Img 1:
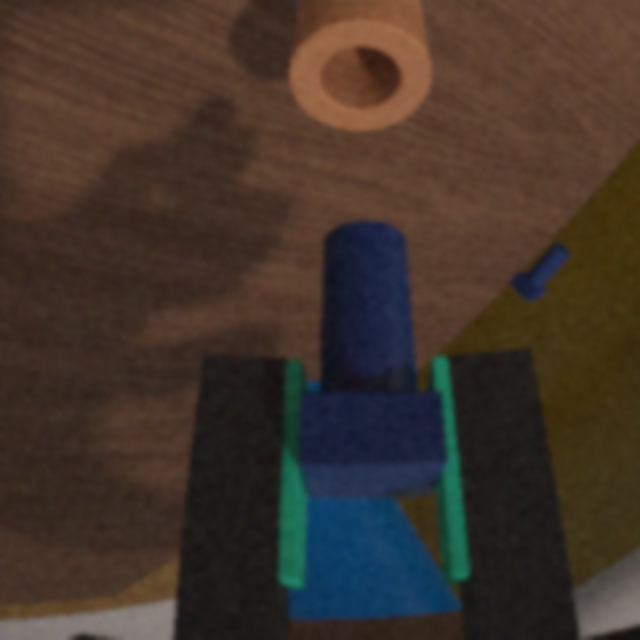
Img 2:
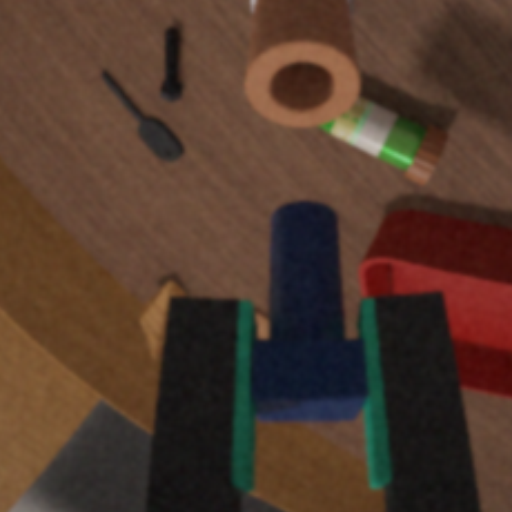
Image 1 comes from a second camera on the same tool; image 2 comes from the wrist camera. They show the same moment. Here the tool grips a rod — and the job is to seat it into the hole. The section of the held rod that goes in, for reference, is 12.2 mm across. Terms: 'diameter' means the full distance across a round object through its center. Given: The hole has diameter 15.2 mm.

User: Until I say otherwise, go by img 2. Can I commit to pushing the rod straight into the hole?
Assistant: Yes. It's lined up and straight, so guide it straight in.
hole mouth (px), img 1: [360, 80]
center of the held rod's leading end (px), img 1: [364, 245]
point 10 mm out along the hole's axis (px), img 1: [360, 117]
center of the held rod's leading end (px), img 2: [304, 219]
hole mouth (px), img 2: [302, 88]
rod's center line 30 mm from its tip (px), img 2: [308, 377]
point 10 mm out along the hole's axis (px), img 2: [303, 118]
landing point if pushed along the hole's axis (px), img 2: [301, 85]
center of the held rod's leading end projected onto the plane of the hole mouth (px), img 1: [361, 83]
